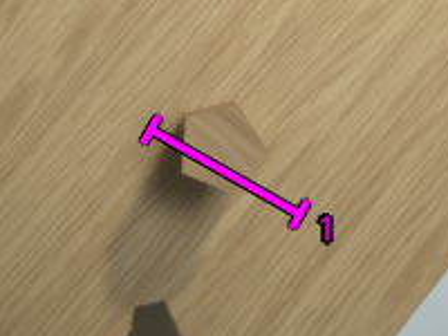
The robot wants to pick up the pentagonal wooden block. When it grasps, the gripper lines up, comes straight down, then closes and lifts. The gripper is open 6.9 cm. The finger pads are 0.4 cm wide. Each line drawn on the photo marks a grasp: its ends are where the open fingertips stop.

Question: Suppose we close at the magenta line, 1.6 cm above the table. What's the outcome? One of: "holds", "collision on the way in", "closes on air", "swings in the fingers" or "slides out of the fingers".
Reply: holds
